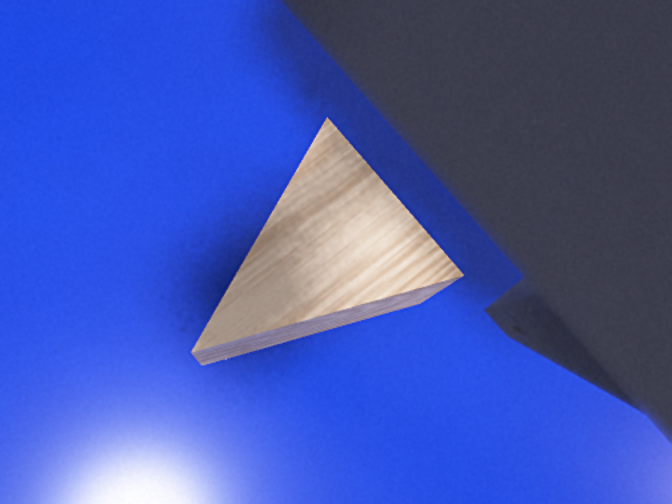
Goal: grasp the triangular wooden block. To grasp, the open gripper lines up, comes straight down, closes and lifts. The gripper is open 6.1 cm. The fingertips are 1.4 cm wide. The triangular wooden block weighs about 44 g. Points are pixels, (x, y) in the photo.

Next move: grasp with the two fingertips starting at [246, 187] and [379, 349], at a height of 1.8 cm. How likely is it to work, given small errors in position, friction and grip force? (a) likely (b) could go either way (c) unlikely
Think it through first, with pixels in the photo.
Way in: clear.
The fingers overlap it by 2.3 cm from their tips.
Width at the pads: 4.2 cm
Once gripped, the pads press on it about 20° from head-on.
Weight: about 44 g
Center of mass: [319, 264], 0.2 cm horizontally from the middle of where it's gripped
The pads can hold that.
Answer: a
